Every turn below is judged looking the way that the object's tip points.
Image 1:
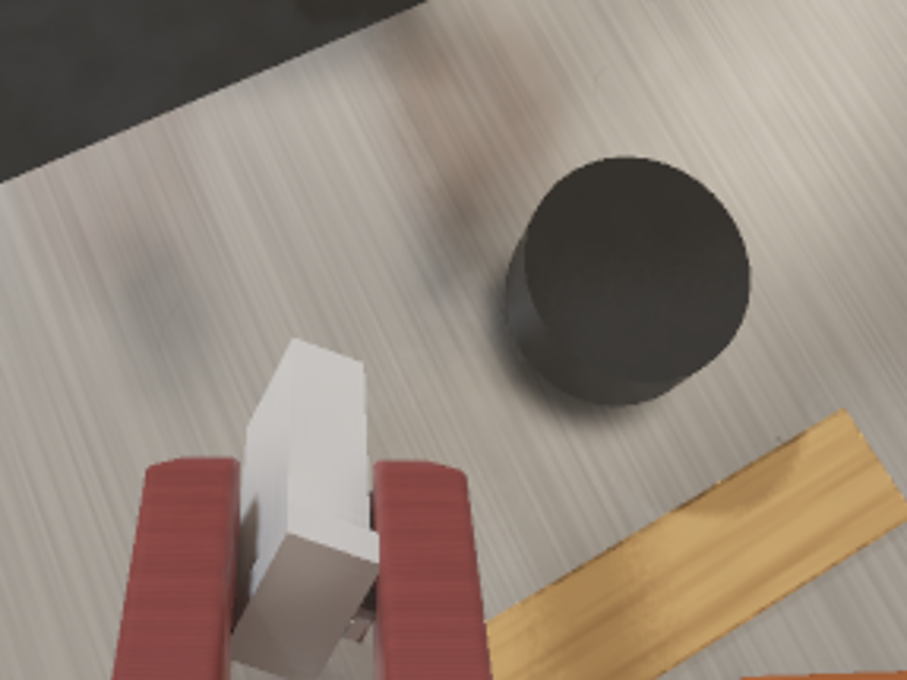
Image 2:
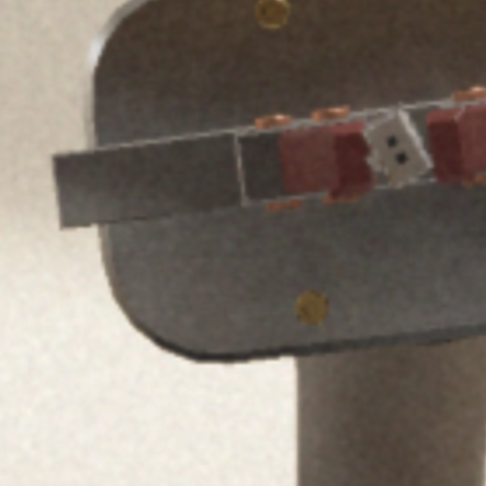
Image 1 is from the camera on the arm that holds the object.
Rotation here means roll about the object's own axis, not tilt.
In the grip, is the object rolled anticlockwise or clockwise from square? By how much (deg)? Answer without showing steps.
clockwise, 22 deg
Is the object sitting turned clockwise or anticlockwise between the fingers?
clockwise
